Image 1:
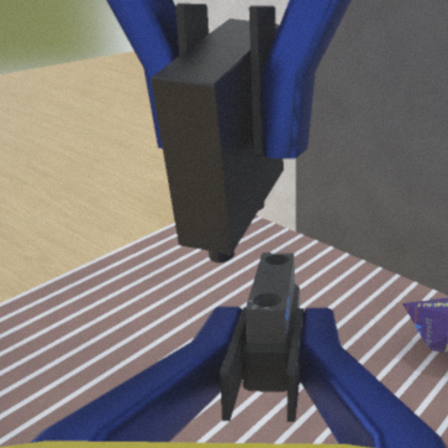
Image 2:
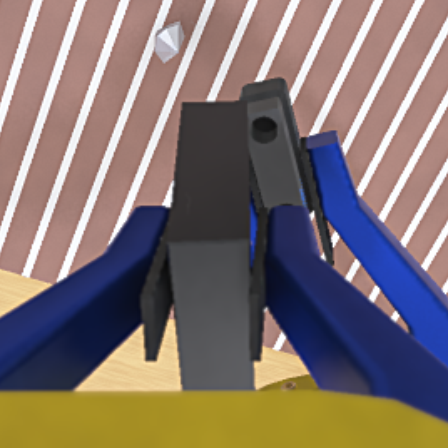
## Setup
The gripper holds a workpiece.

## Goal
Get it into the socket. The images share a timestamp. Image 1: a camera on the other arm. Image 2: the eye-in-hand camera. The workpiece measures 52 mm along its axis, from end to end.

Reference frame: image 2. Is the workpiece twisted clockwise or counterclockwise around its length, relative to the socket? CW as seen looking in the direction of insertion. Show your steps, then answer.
Across its tip, its midline runs from (205, 155) to (233, 154)
Matched to the socket, that would run from (205, 158) to (233, 151)
So it's rolled about 13° clockwise
=> clockwise

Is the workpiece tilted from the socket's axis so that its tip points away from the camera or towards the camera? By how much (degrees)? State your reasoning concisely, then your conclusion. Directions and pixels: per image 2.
If it were straight, the workpiece would be seen about 22° from end-on
It's seen about 36° from end-on
Its tail end leans 36 - 22 = 14° away from the camera, so its tip points towards the camera
=> towards, 14 degrees

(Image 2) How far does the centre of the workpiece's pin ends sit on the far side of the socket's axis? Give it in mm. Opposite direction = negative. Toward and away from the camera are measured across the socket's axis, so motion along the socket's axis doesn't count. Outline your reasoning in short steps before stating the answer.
Image 2: tip at (219, 155), socket at (275, 173)
Image 1: tip at (238, 230), socket at (272, 278)
Let g be the gap along the axis, d the offset away from image 2's camera, and s the offset to the right in image 2
s ≈ -14.0 mm
In image 2 it looks -3.5 mm out along the axis: 0.39 g + 0.92 d + 0.09 s = -3.5
In image 1 it looks 13.7 mm out along the axis: 0.89 g - 0.39 d - 0.22 s = 13.7
Solving: g = 9.2 mm, d = -6.3 mm
=> -6.3

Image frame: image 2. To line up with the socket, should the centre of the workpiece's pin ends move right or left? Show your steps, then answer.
Tip at (219, 155), socket at (275, 173)
Gap along the axis ≈ 9.1 mm
Pushed straight in, it lands at (223, 141)
Its miss has a component of 56.9 px left
Scale that way ≈ 4.06 px/mm
Offset = 56.9 / 4.06 = 14.0 mm
=> right

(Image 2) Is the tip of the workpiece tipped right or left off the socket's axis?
left

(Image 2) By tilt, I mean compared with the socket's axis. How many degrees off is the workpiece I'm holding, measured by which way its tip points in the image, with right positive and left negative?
-7°
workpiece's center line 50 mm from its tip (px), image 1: (223, 54)
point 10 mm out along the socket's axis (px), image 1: (271, 243)
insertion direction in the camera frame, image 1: [-0.02, 0.93, 0.36]
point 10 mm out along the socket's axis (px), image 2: (274, 190)
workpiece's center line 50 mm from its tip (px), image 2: (214, 321)
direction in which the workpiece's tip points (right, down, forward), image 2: [-0.09, -0.51, 0.85]
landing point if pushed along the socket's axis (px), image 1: (239, 259)
